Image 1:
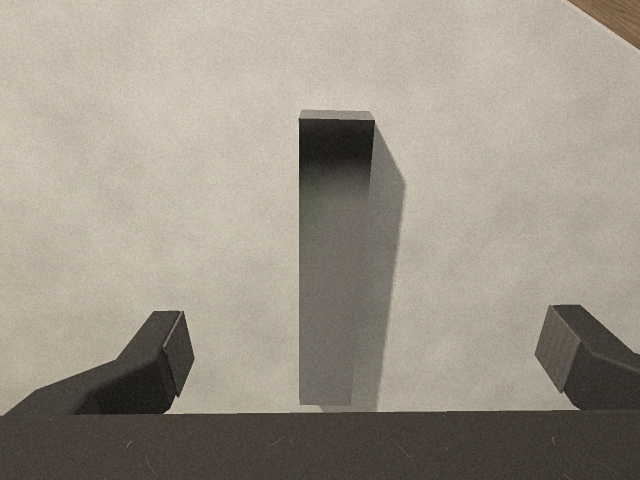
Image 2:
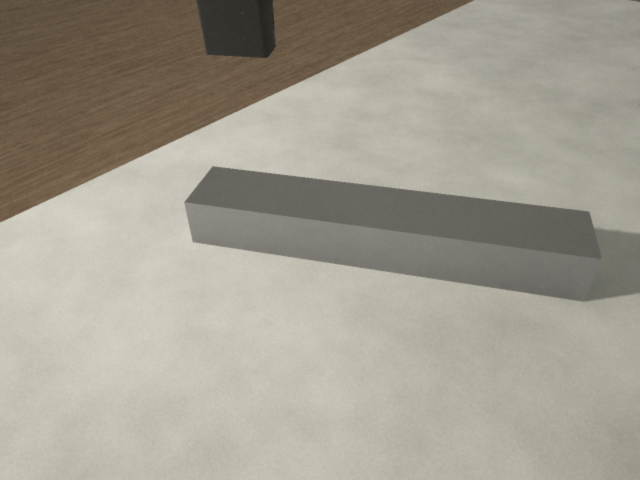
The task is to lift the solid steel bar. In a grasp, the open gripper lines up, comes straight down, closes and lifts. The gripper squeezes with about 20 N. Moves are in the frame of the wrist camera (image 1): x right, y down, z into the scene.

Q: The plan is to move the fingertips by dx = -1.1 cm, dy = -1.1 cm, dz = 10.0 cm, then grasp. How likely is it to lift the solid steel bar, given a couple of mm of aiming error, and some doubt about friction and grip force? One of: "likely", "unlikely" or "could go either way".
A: likely

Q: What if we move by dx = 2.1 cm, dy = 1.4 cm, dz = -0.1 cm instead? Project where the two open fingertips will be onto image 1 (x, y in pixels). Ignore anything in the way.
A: (257, 384) and (613, 380)

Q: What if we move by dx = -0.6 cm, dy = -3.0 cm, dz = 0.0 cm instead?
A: (168, 234) and (519, 227)
